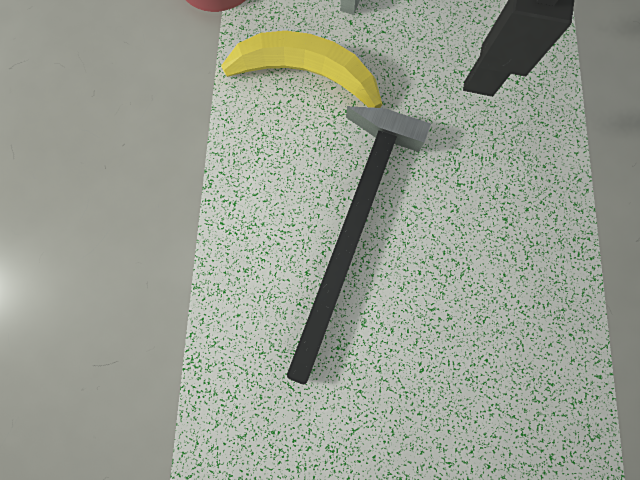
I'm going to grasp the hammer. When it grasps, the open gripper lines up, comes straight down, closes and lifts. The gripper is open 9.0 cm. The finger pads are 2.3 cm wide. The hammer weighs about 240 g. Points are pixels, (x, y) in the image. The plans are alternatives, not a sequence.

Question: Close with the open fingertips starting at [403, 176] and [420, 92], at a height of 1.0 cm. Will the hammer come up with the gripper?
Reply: Yes.

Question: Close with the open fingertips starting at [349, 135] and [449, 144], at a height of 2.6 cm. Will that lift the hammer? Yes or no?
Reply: No

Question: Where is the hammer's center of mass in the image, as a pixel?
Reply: [385, 146]

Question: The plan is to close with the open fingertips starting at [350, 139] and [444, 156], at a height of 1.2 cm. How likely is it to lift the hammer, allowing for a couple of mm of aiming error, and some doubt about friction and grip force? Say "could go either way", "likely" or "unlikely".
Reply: could go either way

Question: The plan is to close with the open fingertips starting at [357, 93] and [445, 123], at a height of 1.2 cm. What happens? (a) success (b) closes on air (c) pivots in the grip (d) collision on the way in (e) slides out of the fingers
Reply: d

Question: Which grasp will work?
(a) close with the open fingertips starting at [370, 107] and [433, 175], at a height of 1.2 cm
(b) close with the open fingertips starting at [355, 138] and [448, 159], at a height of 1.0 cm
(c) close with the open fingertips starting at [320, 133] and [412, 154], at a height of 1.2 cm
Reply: (b)
